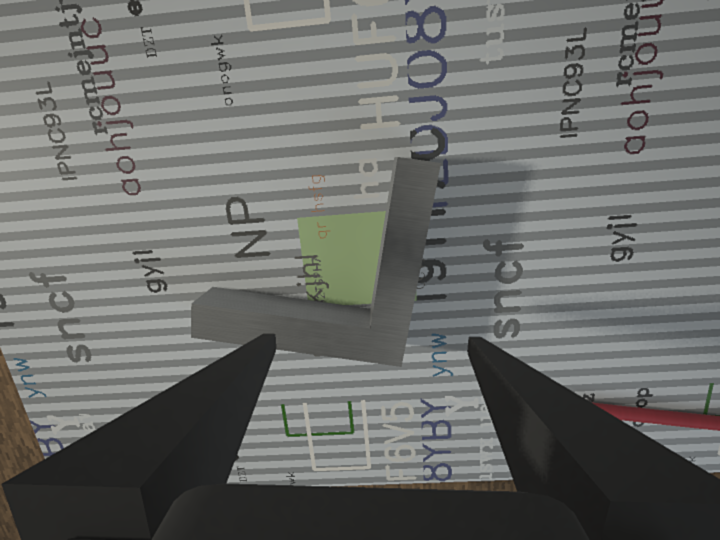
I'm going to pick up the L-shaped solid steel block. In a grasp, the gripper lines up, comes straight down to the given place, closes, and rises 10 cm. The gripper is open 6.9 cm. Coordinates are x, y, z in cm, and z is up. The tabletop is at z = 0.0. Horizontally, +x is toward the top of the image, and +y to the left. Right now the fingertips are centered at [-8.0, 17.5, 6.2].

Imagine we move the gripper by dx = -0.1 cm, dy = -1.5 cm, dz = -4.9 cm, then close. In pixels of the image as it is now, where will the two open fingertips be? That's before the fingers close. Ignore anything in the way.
[330, 296] and [472, 298]

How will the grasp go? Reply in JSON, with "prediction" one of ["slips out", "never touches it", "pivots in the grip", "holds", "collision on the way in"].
{"prediction": "holds"}

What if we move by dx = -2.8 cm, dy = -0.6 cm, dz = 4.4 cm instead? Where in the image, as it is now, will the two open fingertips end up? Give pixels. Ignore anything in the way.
[263, 514] and [523, 522]

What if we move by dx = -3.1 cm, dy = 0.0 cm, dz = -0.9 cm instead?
[286, 400] and [455, 403]
